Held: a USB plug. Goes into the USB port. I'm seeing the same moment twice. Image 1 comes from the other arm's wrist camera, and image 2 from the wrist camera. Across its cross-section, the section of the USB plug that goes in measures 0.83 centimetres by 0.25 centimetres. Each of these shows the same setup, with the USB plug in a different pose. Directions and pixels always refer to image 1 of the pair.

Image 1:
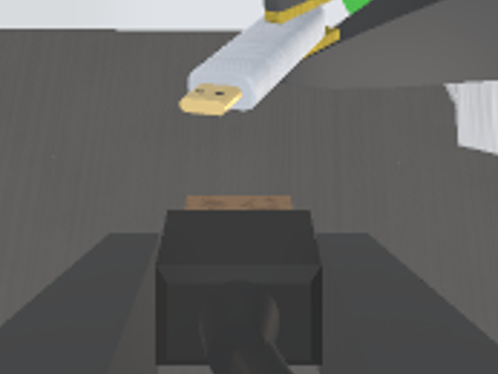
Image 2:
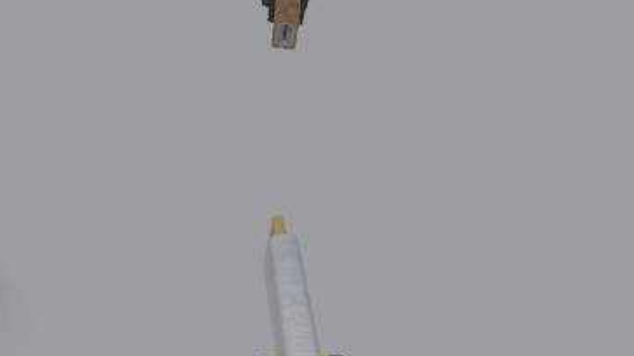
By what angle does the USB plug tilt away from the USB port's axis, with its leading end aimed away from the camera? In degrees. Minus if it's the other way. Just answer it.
+14
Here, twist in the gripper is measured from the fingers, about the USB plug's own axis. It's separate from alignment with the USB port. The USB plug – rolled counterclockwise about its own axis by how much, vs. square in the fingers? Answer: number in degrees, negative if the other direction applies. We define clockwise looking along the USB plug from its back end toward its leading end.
0
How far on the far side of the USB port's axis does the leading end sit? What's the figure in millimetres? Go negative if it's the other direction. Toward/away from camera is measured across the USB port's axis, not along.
-1
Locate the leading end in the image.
(201, 107)
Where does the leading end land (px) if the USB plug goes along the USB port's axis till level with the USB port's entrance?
(184, 204)

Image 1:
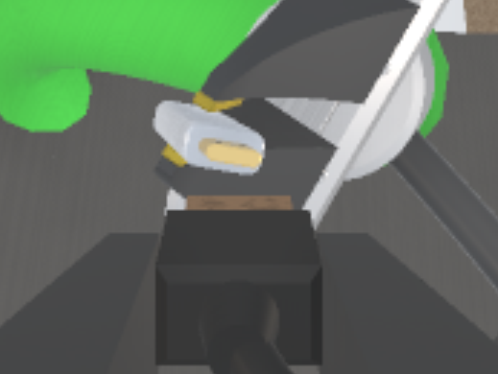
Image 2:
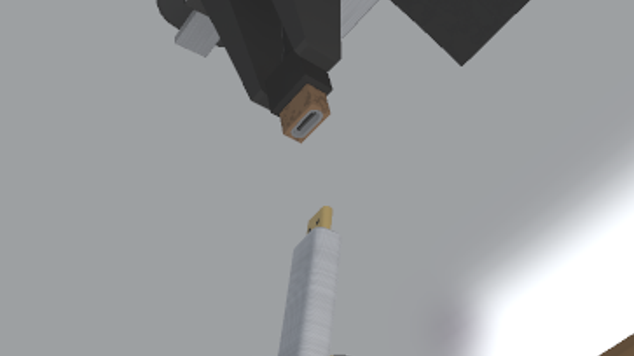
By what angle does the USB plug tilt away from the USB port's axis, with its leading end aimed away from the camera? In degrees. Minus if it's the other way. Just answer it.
-8
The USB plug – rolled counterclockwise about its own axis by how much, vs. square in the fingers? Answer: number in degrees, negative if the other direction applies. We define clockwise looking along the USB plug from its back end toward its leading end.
-17
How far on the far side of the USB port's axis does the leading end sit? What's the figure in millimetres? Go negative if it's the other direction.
+1
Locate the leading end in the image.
(234, 155)
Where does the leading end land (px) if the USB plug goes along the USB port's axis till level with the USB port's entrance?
(233, 232)

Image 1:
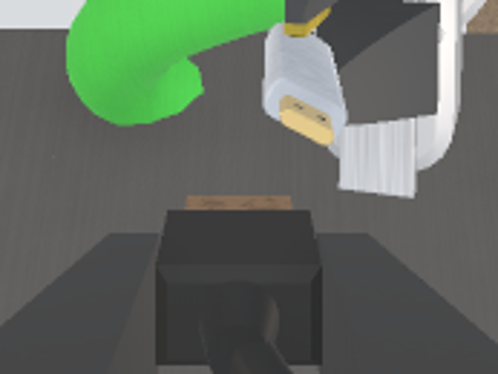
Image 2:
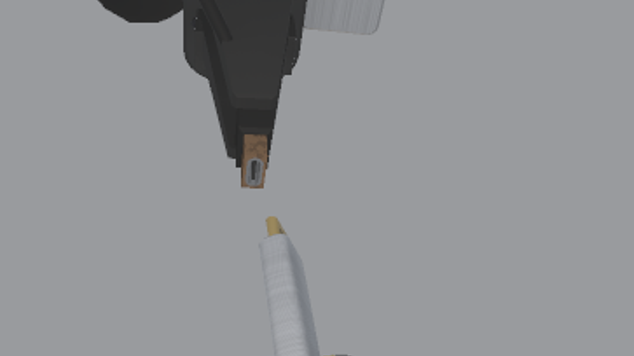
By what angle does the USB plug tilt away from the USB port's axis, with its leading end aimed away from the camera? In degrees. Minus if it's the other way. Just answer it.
+5
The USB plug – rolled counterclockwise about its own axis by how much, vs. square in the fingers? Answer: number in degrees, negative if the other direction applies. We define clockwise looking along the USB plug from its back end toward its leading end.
+27
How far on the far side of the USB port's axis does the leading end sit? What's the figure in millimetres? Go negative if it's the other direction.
-2
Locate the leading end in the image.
(307, 128)
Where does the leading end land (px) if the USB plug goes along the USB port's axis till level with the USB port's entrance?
(324, 189)

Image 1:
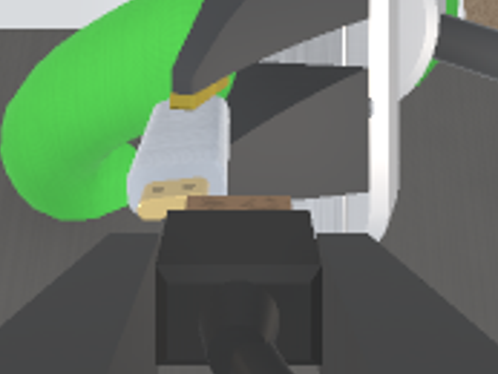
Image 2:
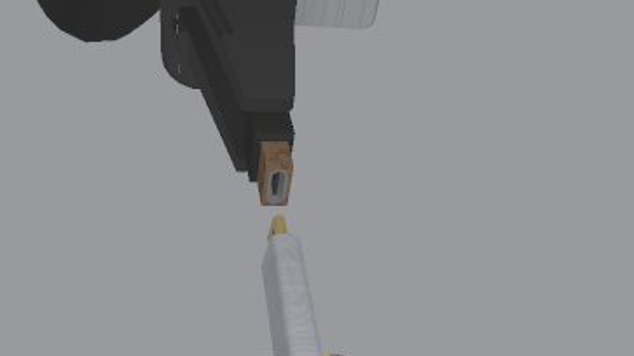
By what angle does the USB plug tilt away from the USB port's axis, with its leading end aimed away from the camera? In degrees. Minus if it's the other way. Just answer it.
0
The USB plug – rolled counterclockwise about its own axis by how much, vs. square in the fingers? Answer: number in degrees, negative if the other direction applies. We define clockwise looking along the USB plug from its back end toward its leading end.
-6
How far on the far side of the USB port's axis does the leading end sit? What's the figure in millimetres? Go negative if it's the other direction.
+1
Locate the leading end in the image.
(172, 208)
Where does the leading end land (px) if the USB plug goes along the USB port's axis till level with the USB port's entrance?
(169, 222)

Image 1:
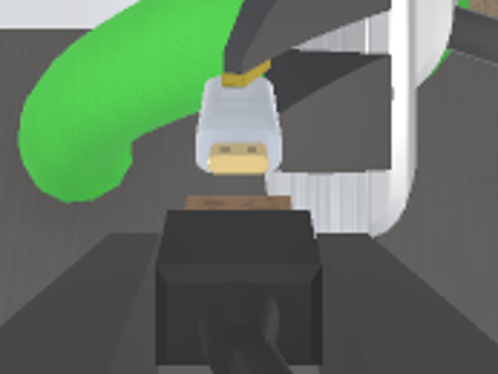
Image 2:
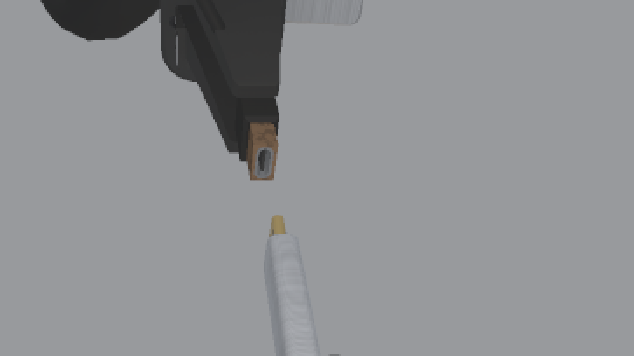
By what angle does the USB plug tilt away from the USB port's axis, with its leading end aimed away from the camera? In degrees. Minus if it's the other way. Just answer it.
0
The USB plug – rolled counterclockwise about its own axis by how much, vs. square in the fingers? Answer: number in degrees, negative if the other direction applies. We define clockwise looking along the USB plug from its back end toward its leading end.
0
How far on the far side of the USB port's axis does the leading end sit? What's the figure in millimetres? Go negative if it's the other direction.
0
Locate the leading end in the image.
(238, 165)
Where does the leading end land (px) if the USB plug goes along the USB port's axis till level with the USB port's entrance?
(238, 221)
